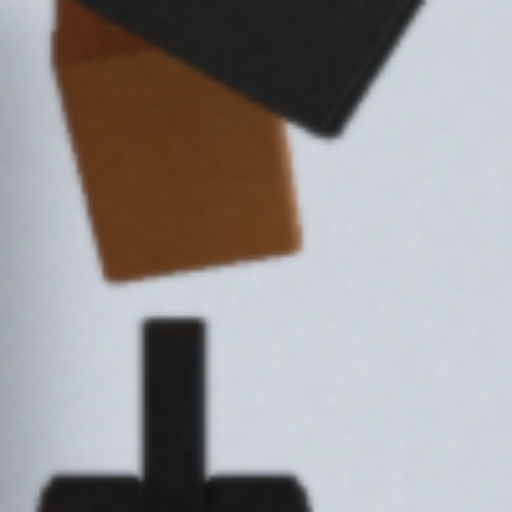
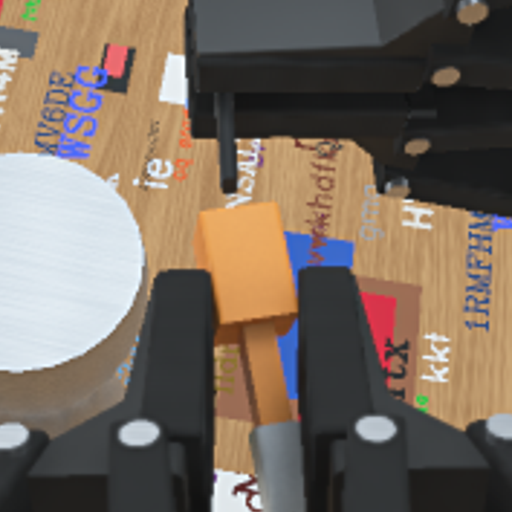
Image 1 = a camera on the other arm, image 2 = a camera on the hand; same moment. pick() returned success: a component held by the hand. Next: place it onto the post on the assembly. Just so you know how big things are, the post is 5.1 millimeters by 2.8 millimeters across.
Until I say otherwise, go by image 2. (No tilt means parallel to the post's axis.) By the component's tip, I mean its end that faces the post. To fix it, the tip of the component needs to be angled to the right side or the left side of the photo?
It needs to be angled to the right side.

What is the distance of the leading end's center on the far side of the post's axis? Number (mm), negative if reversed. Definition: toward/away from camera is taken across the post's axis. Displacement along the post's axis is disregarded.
-2.0

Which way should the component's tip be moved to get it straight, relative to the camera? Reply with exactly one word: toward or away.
away

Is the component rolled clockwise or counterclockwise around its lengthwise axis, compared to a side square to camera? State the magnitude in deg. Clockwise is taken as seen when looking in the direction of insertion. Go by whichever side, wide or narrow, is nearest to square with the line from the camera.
9.8 degrees clockwise

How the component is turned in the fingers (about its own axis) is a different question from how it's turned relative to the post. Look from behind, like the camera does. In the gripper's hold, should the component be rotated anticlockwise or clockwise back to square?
It should be rotated anticlockwise by 7.6 degrees.

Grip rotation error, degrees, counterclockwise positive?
-7.6°

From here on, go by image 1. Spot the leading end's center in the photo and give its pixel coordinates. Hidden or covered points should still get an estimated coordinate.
(201, 227)

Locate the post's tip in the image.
(174, 324)

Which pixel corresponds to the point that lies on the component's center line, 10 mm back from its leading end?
(177, 106)

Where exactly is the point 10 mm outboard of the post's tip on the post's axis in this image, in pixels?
(174, 199)

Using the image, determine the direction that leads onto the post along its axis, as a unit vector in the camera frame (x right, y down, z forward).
[0.00, 0.84, 0.54]

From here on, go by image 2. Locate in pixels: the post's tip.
(229, 186)

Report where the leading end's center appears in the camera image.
(233, 222)

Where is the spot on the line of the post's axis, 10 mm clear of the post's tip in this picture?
(233, 240)

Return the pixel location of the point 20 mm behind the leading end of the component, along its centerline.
(257, 345)

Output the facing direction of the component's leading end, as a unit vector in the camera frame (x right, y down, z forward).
[-0.19, -0.96, 0.22]

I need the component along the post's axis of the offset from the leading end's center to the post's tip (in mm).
7.8

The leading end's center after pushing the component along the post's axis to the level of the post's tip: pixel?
(230, 179)

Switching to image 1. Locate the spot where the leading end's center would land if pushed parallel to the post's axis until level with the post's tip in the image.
(200, 323)
